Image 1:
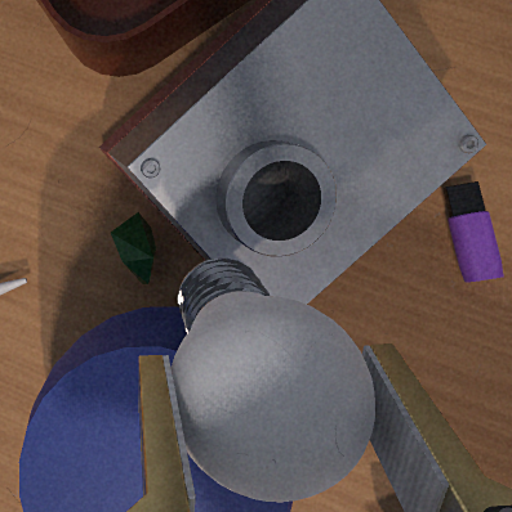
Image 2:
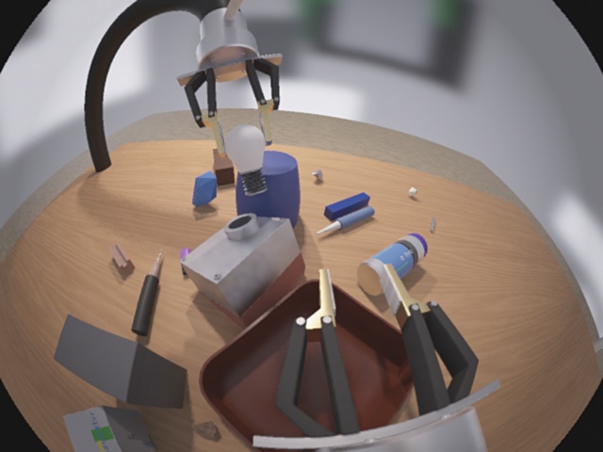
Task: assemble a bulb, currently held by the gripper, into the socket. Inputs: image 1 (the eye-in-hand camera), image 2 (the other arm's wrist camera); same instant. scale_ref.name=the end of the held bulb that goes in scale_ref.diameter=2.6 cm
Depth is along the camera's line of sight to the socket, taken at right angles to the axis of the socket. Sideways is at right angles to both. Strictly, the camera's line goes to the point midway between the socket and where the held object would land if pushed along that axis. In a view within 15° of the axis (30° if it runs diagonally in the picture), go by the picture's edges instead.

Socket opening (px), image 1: [282, 201]
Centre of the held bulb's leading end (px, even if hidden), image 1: [218, 295]
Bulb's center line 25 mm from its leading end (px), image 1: [237, 334]
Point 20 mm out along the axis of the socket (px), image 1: [309, 213]
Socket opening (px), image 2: [239, 222]
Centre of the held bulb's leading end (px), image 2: [256, 192]
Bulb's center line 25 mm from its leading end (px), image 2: [250, 170]
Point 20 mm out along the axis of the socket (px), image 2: [232, 205]
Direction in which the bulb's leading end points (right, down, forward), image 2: [0.19, 0.91, 0.36]
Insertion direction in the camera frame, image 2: [0.26, 0.85, 0.46]
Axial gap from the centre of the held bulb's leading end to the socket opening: 17.2 mm
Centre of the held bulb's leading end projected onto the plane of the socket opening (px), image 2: [261, 205]
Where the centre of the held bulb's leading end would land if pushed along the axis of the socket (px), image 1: [202, 278]
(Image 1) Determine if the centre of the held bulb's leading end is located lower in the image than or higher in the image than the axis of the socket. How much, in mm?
Lower, 25.4 mm
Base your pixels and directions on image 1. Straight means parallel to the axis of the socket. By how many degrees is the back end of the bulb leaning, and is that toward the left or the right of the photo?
6°, toward the left.
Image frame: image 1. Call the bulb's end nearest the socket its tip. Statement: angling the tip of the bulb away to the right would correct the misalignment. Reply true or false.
false
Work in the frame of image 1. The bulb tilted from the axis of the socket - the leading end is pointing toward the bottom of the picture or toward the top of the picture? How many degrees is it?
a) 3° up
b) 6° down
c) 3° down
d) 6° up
d
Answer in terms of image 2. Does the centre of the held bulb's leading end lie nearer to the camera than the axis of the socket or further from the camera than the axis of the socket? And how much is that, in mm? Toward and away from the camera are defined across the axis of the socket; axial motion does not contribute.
Further, 21.9 mm
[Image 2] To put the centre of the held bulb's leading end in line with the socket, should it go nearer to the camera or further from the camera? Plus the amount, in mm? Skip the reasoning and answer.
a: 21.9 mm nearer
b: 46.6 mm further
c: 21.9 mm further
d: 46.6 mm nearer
a
